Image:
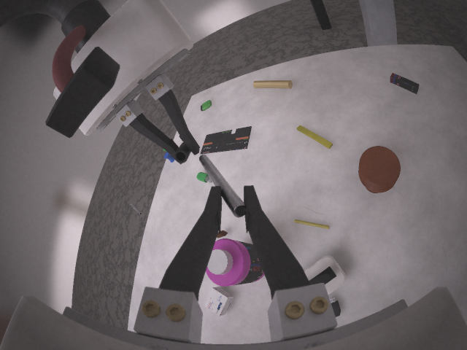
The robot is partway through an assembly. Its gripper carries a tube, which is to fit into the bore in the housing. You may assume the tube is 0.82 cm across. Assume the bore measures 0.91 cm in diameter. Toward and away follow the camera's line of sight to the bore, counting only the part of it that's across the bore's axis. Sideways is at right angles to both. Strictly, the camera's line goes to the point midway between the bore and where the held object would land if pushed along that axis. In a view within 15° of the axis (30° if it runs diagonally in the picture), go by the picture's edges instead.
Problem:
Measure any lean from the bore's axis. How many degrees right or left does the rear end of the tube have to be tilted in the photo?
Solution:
16° left.
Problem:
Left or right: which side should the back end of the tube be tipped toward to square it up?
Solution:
Left
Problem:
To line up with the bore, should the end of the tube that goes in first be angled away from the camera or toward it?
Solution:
toward
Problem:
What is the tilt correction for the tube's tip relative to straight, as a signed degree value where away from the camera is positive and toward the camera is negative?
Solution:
-13°
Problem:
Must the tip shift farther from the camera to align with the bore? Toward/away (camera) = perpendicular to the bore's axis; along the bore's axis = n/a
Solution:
Yes
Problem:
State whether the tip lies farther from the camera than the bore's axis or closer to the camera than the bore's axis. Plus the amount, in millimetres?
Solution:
Closer, 12.1 mm
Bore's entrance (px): [180, 157]
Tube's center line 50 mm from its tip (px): [219, 181]
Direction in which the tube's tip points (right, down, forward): [-0.36, -0.39, 0.84]
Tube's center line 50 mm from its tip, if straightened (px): [194, 188]
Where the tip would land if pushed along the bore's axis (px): [204, 155]
